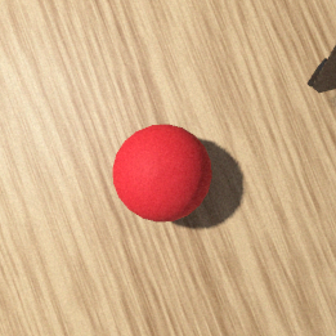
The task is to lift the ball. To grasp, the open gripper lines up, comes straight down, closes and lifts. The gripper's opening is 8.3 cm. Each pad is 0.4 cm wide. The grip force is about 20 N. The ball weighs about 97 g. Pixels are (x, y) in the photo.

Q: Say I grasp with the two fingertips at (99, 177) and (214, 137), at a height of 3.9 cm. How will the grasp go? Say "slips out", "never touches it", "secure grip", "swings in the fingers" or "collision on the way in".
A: secure grip
